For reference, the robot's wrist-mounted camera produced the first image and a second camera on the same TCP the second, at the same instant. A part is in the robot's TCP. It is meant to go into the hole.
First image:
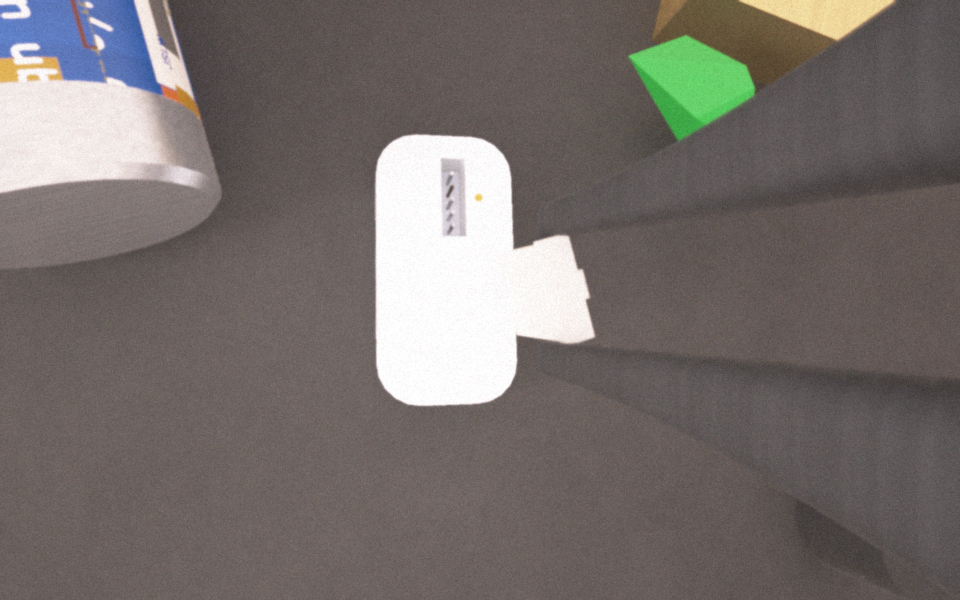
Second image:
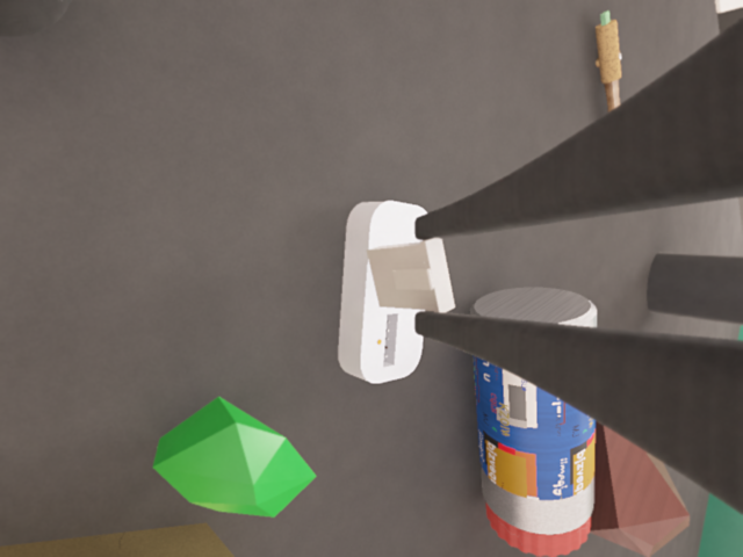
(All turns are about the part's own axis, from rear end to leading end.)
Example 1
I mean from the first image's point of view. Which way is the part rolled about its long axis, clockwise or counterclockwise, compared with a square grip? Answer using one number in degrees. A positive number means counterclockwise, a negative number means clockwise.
+16.1
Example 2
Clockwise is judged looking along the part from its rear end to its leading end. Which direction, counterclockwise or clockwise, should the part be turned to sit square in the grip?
Clockwise
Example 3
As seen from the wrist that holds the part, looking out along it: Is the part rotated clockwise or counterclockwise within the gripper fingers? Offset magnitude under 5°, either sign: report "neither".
Counterclockwise
